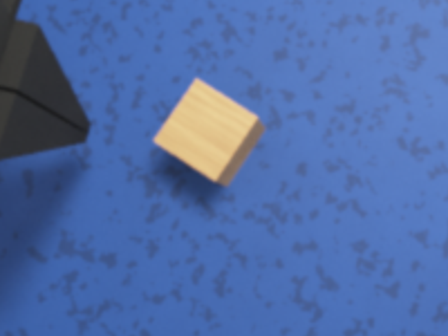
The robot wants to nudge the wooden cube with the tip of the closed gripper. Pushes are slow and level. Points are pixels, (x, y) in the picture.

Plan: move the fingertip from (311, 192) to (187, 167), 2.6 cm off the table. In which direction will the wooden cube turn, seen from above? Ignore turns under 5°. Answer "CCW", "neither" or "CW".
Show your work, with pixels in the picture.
In the picture, it goes mostly left.
The center of mass is at (212, 134). Projected to the push's height, it's at (209, 131).
The push's line passes below the center of mass.
Pushing left, below the center of mass, turns it clockwise.
Answer: CW
